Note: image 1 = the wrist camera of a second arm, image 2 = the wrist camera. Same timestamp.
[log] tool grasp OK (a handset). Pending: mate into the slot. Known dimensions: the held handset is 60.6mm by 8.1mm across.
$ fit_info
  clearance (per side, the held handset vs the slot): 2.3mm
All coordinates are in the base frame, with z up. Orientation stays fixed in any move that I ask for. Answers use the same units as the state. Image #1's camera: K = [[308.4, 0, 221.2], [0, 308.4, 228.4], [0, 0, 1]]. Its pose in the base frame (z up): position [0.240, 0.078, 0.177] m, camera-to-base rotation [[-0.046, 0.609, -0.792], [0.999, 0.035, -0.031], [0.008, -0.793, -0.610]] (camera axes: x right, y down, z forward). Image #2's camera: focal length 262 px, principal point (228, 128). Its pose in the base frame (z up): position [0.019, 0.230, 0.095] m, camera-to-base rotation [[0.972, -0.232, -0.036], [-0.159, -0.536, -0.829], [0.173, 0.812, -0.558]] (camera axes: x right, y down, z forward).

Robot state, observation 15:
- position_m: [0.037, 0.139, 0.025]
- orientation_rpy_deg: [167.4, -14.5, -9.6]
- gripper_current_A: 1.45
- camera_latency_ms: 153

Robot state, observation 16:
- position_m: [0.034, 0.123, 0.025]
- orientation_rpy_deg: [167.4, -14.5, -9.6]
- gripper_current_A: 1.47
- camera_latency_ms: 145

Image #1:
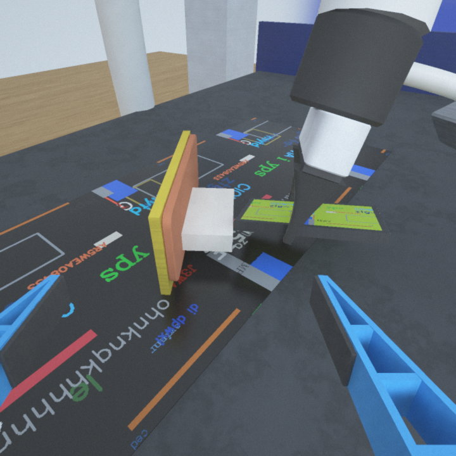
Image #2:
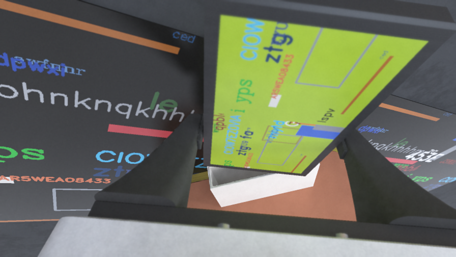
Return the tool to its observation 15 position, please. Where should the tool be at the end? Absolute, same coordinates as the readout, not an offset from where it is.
[0.037, 0.139, 0.025]

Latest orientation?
[167.4, -14.5, -9.6]

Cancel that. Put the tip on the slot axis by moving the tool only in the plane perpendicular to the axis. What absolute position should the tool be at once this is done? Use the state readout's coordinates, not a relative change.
[0.038, 0.123, 0.022]
